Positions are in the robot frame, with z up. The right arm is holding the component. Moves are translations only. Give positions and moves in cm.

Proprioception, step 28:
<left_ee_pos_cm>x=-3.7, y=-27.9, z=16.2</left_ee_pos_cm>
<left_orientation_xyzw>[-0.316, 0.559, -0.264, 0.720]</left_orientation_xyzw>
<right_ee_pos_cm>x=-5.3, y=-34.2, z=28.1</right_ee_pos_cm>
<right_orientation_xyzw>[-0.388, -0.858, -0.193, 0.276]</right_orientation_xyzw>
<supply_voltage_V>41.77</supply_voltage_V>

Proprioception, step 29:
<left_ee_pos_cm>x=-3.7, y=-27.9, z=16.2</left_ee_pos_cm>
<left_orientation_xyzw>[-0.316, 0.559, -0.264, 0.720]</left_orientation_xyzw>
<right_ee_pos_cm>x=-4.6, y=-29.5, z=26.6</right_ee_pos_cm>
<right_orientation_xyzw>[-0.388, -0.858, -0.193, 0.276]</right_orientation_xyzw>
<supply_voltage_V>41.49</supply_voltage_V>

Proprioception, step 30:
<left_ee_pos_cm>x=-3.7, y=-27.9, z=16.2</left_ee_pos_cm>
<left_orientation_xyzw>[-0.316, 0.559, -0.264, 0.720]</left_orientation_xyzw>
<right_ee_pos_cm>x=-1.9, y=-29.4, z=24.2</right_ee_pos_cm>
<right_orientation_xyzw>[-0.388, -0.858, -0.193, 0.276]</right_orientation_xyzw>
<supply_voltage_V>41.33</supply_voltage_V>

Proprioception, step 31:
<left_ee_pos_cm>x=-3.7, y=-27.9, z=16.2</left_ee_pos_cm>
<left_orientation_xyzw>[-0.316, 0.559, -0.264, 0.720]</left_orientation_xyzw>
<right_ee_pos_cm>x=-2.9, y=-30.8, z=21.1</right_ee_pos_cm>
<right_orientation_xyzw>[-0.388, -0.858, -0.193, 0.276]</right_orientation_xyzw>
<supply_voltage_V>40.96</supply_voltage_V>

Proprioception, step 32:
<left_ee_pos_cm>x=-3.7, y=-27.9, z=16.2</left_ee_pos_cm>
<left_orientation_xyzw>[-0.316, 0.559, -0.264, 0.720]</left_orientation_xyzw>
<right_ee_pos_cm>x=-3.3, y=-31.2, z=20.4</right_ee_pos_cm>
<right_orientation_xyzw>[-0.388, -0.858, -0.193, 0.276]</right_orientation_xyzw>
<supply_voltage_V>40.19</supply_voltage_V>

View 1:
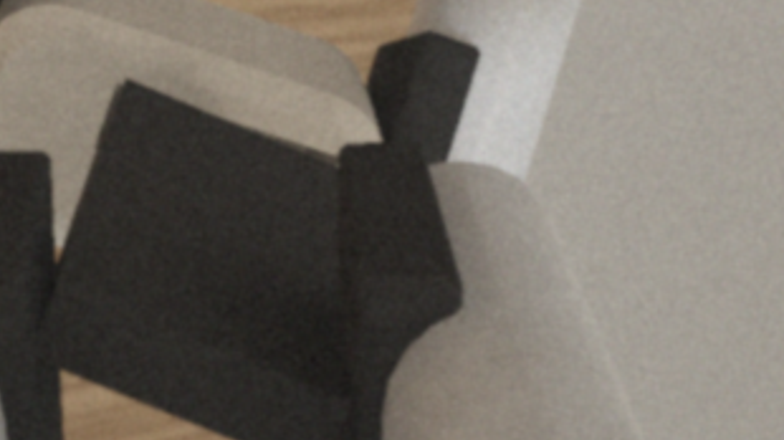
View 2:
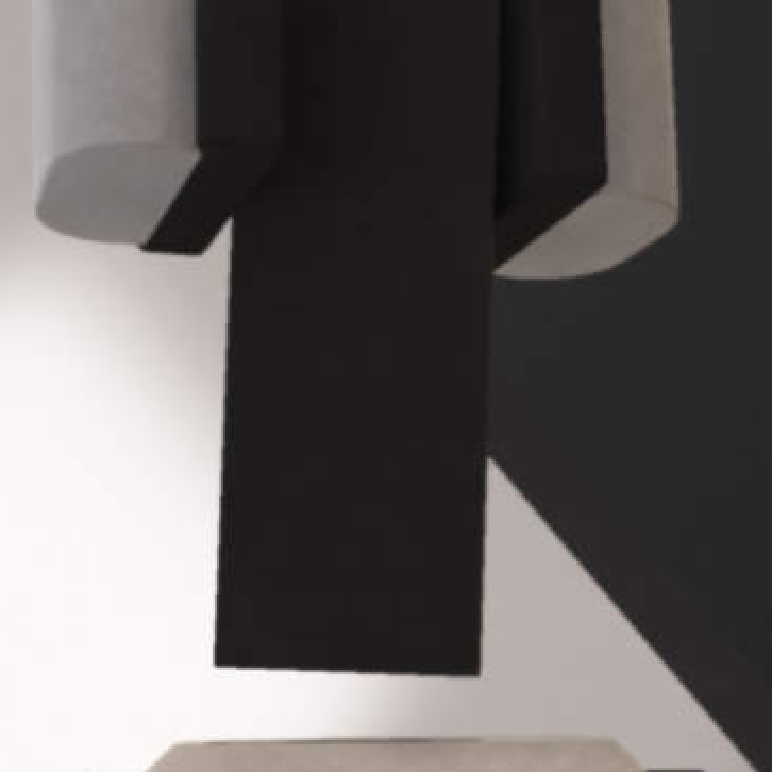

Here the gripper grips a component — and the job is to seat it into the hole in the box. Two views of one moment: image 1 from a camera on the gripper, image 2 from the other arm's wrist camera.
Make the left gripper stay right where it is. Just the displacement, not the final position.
x=0.0, y=0.0, z=0.0
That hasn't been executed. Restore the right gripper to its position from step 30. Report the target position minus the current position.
x=1.4, y=1.8, z=3.8
